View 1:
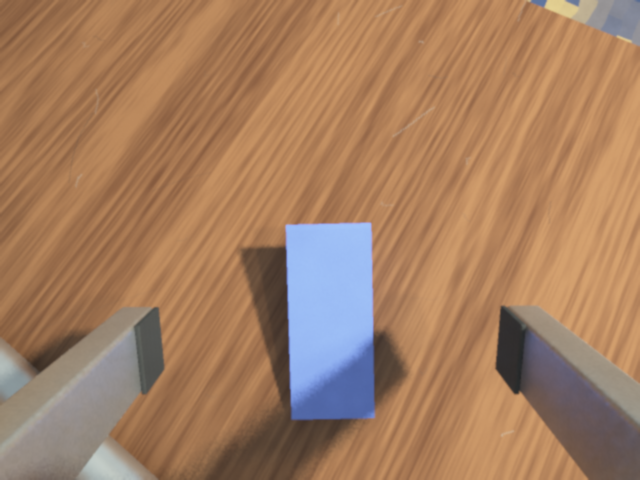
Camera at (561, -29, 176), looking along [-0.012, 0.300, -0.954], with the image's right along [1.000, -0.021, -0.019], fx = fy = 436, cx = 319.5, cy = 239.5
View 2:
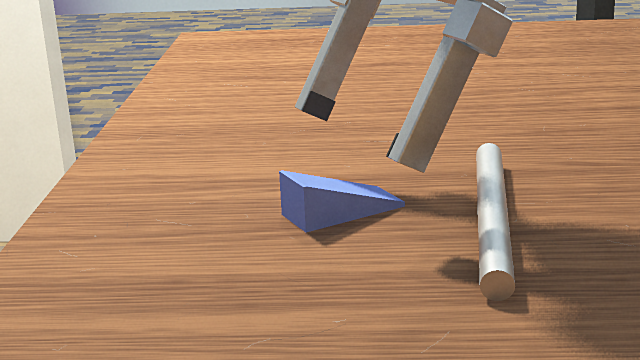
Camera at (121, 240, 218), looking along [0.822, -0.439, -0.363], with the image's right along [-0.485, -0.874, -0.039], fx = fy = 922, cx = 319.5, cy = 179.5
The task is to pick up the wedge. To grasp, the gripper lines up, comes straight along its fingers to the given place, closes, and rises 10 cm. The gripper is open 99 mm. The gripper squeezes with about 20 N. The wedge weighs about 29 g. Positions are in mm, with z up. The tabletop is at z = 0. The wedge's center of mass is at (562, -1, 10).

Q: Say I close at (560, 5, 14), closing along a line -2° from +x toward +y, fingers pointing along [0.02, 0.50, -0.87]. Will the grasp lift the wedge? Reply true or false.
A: true
